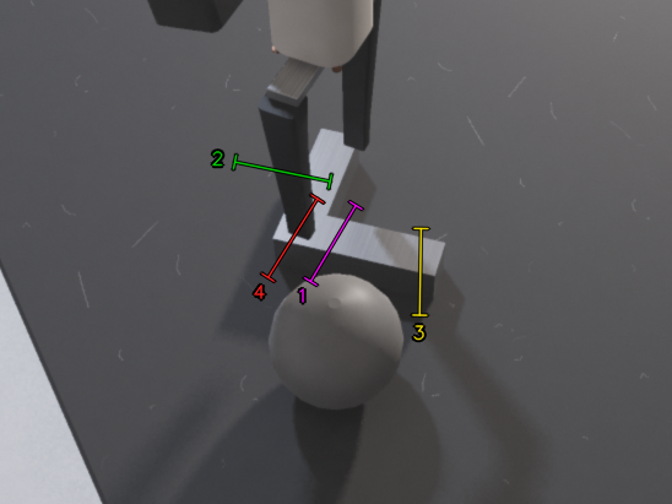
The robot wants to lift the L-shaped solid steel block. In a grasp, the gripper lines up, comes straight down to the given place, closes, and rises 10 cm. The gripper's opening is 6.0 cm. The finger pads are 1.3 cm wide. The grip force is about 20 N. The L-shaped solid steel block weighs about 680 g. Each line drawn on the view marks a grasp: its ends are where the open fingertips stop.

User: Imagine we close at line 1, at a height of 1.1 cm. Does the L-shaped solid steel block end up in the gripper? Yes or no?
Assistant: Yes
